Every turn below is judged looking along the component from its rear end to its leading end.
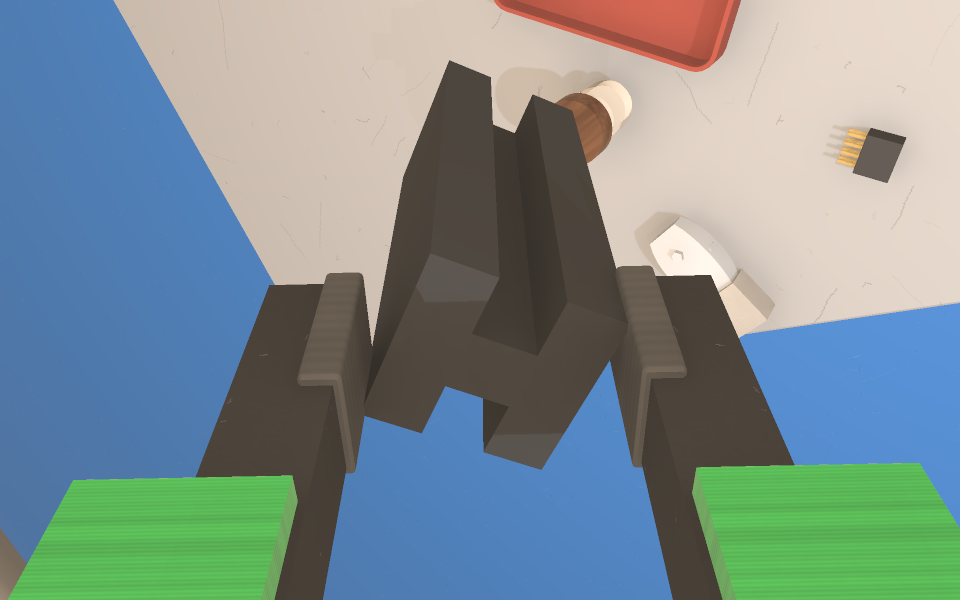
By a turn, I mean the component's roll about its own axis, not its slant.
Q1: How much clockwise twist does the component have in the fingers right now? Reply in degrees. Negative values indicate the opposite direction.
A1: 24

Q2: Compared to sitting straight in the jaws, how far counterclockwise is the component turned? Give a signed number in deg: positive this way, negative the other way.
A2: -24
